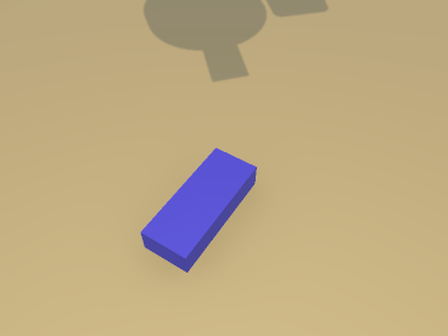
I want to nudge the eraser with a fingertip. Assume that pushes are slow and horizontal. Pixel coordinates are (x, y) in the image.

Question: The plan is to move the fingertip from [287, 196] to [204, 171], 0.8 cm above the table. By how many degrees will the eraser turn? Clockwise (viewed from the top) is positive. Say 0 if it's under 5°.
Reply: -39
